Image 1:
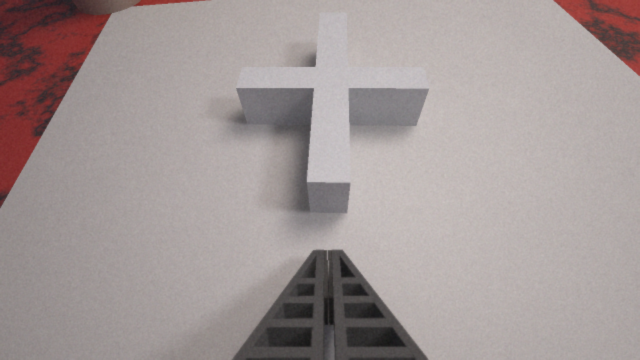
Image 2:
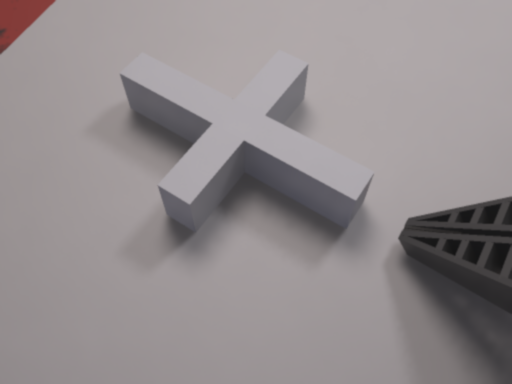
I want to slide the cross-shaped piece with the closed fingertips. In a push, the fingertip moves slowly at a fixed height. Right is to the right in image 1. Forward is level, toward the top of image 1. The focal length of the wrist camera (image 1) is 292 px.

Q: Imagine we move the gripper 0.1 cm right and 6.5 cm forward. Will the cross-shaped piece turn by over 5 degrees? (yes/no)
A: no

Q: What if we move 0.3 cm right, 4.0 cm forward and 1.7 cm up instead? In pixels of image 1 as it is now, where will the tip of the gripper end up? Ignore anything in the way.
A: [333, 159]
